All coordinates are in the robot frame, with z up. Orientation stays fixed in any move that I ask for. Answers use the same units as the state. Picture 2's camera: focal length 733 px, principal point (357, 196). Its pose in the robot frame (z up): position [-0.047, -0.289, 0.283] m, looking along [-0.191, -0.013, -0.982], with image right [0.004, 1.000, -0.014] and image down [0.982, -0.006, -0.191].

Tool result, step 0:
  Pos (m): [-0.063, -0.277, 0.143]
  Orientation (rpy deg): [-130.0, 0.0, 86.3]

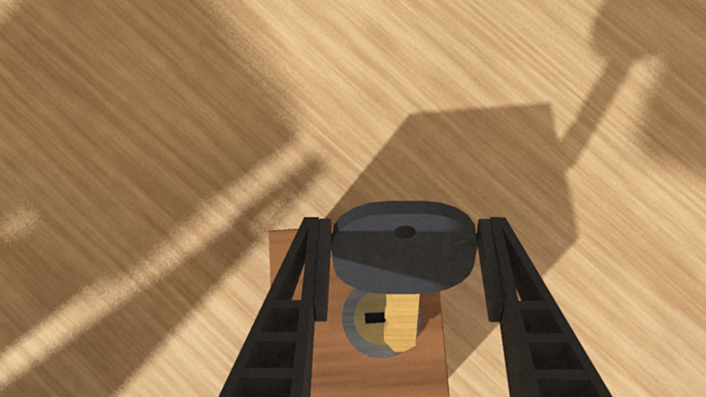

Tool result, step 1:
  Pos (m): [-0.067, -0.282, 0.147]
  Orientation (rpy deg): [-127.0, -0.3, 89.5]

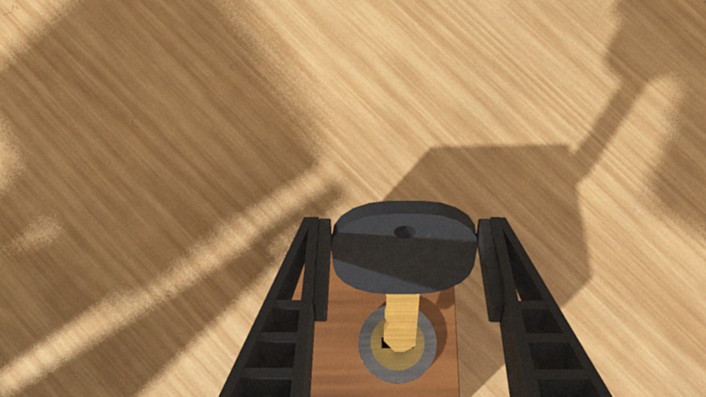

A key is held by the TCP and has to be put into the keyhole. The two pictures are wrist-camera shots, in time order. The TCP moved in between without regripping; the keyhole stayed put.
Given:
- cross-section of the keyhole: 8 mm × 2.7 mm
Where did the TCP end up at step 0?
[-0.063, -0.277, 0.143]
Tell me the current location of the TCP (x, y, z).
[-0.067, -0.282, 0.147]
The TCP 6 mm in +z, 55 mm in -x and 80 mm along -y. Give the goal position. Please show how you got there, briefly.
Now at [-0.067, -0.282, 0.147]
Move by [-0.055, -0.080, 0.006]
x: -0.067 - 0.055 = -0.122
y: -0.282 - 0.080 = -0.362
z: 0.147 + 0.006 = 0.153
=> [-0.122, -0.362, 0.153]
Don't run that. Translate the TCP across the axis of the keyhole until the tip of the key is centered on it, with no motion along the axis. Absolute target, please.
[-0.069, -0.282, 0.147]
